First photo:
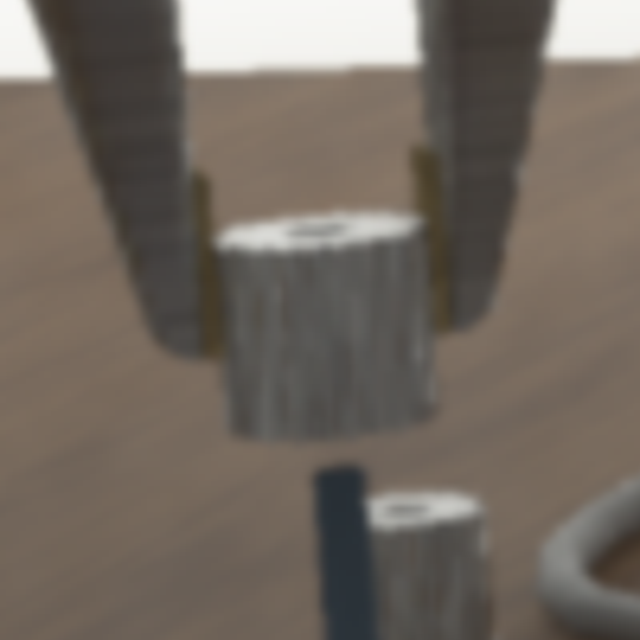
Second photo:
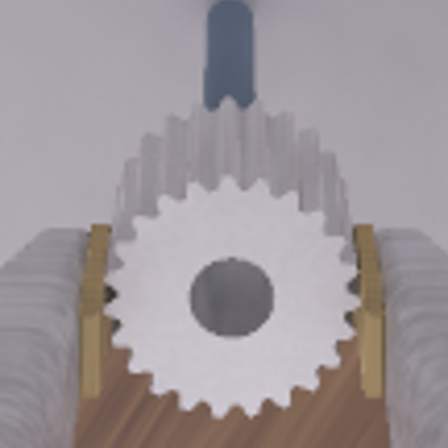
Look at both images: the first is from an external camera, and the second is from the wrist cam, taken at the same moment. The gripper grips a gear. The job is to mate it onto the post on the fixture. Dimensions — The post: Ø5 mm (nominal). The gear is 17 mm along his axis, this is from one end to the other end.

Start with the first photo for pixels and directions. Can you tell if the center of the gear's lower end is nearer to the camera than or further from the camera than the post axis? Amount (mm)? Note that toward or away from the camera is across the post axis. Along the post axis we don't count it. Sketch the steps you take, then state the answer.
The first photo: leading end at (332, 423), post at (338, 469)
The second photo: leading end at (232, 208), post at (229, 186)
Let g be the gap along the axis, d the offset away from the first photo's camera, and s the offset to the right in the first photo
s ≈ -0.2 mm
In the first photo it looks 4.1 mm out along the axis: 0.98 g + 0.18 d = 4.1
In the second photo it looks 1.7 mm out along the axis: 0.37 g + 0.92 d - 0.14 s = 1.7
Solving: g = 4.2 mm, d = 0.1 mm
Final answer: further, 0.1 mm

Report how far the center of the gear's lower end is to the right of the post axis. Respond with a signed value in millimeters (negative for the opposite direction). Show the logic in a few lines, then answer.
Leading end at (332, 423), post at (338, 469)
Gap along the axis ≈ 4.2 mm
Pushed straight on, it lands at (336, 468)
Its miss has a component of 2.7 px to the left
Scale that way ≈ 11.18 px/mm
Offset = 2.7 / 11.18 = 0.2 mm
Final answer: -0.2
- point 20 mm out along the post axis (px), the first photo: (322, 249)
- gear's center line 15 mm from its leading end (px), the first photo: (320, 258)
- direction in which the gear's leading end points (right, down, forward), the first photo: [0.07, 1.00, 0.06]
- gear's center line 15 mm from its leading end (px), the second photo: (231, 284)
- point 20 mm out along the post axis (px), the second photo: (229, 286)
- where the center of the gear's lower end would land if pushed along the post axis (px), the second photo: (232, 189)
